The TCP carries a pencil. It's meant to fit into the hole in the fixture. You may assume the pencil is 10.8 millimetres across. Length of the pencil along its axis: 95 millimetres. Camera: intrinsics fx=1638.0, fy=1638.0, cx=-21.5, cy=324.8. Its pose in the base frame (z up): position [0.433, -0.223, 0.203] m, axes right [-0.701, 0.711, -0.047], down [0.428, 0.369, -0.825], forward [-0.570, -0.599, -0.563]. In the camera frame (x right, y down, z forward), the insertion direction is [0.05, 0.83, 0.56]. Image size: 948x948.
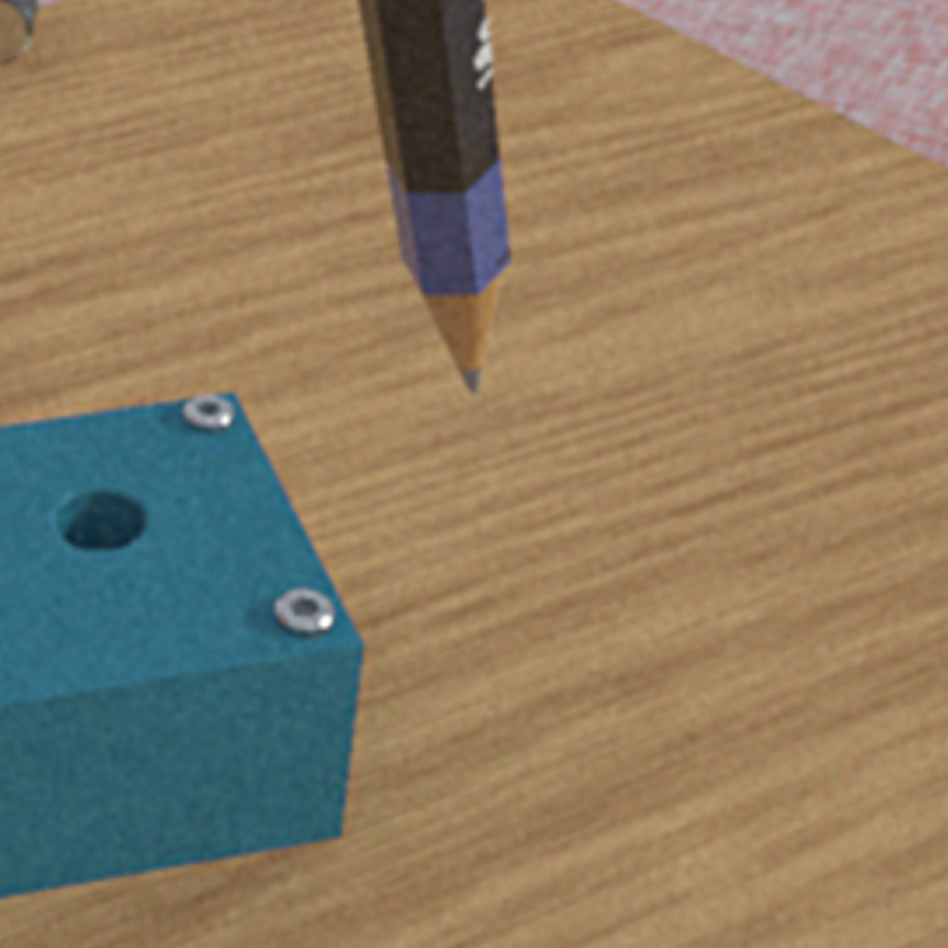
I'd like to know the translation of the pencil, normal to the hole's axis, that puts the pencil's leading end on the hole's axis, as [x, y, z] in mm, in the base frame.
[18.4, -38.8, 0.0]

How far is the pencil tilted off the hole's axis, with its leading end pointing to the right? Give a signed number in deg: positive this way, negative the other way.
12

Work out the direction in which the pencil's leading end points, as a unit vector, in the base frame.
[-0.34, 0.02, -0.94]

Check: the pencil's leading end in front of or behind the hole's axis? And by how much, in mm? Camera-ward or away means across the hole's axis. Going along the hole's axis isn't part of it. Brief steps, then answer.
Leading end at (473, 389), hole at (99, 518)
Gap along the axis ≈ 29.2 mm
Pushed straight in, it lands at (443, 583)
Its miss has a component of 33.7 px toward the viewer
Scale that way ≈ 5.4 px/mm
Offset = 33.7 / 5.4 = 6.2 mm
Final answer: 6.2 mm in front

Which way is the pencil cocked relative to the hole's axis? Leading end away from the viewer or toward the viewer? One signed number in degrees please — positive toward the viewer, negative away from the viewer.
-16

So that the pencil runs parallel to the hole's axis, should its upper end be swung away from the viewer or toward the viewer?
Away

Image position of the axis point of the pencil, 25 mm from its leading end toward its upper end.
(452, 237)

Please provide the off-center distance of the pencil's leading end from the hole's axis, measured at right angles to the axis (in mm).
43.0
